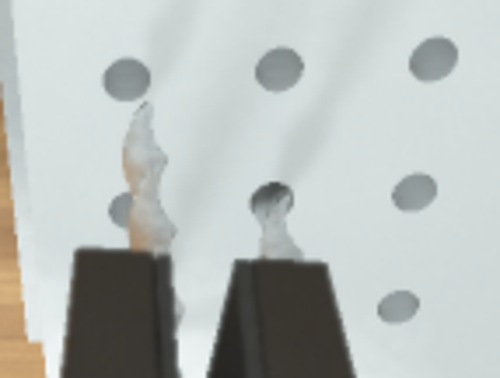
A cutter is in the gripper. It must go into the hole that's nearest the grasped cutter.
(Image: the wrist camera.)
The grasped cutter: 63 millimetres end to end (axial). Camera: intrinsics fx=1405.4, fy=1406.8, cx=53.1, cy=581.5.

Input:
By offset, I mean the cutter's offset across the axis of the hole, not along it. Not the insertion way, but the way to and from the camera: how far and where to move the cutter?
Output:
2.3 mm closer to the camera
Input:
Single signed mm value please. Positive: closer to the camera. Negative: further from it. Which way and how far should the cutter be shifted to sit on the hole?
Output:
2.3
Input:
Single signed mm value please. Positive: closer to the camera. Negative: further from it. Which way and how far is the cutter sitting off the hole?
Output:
-2.3
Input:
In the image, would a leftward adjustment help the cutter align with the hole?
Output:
Yes
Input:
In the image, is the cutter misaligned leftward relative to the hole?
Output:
No
